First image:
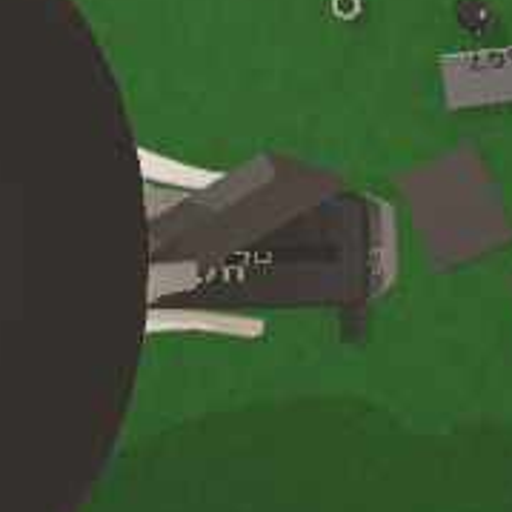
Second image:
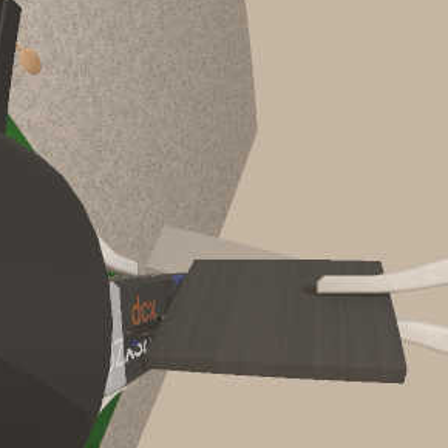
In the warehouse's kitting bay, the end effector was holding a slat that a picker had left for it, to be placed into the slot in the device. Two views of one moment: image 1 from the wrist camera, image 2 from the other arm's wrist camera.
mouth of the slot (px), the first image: (228,257)
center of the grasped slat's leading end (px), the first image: (244,236)
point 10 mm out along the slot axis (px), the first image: (215,258)
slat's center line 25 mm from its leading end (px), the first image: (211,241)
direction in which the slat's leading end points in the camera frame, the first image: [0.32, -0.07, 0.95]
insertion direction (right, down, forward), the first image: [0.32, -0.04, 0.95]
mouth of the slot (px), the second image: (163,323)
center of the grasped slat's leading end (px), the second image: (173,306)
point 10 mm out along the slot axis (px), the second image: (194,323)
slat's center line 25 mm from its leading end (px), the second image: (250,307)
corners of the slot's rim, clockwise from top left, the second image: (123,330), (189,305), (190,319), (125,350)
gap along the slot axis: 2.0 mm
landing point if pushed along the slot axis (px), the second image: (168,306)
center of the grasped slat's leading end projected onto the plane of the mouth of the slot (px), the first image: (246,236)

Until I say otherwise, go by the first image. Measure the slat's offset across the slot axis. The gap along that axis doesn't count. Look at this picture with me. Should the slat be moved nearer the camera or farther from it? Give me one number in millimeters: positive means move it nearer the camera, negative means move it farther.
-5.1 mm

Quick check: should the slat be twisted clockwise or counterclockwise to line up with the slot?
clockwise

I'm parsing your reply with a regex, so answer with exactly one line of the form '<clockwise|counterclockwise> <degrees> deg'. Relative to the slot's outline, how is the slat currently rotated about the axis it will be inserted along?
counterclockwise 27 deg

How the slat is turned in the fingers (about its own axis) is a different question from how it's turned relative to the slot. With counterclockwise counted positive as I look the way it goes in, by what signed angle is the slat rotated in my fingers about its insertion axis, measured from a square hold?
27°

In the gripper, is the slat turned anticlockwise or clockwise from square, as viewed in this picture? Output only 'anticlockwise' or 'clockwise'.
anticlockwise

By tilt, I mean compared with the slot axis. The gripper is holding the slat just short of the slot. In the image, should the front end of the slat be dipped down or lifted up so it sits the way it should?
down

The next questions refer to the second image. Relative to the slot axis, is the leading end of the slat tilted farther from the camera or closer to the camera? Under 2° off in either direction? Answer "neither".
neither
